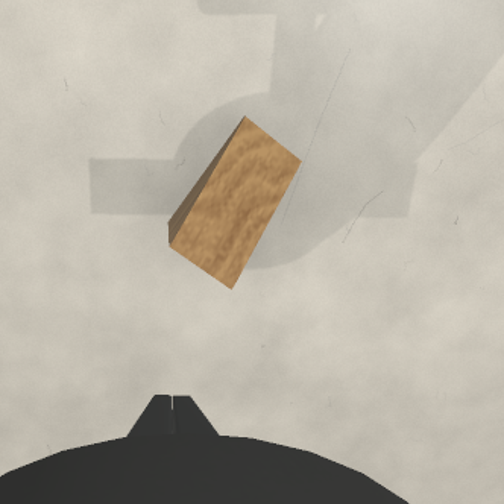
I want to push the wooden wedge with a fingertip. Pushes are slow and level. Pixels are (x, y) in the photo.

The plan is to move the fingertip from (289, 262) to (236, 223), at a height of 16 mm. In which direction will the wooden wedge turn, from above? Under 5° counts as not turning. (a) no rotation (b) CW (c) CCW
a
